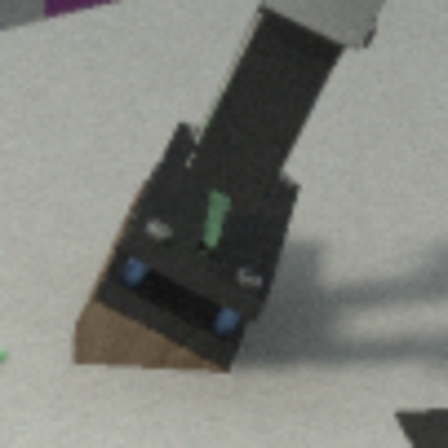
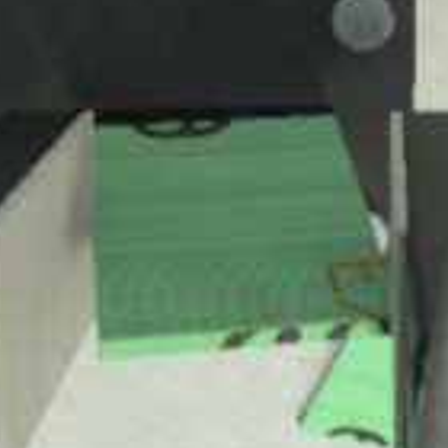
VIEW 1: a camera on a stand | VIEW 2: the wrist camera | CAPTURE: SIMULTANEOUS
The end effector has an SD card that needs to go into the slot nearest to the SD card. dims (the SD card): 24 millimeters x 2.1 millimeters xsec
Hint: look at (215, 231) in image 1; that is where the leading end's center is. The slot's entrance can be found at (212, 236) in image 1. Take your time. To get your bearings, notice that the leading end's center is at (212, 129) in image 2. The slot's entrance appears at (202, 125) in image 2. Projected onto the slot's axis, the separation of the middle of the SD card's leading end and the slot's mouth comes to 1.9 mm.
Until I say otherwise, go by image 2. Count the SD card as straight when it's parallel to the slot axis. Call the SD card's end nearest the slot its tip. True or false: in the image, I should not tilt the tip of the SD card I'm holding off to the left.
True

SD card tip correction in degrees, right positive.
7

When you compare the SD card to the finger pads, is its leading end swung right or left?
left

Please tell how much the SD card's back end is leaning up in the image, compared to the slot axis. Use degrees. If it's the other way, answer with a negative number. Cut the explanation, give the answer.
-19

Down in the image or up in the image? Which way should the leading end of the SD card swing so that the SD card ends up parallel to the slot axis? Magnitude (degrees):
down, 19°
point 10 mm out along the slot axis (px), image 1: (233, 199)
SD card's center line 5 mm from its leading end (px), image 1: (218, 211)
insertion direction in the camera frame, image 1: [-0.49, 0.81, 0.34]
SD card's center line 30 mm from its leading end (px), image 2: (250, 322)
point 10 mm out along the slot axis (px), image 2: (198, 147)
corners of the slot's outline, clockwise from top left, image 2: (72, 109), (329, 108), (329, 141), (72, 143)
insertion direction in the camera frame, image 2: [-0.09, -0.15, 0.98]
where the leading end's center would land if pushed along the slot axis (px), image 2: (213, 125)
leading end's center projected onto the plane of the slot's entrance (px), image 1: (211, 238)

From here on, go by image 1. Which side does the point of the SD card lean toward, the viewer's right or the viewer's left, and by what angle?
The viewer's right, 19°
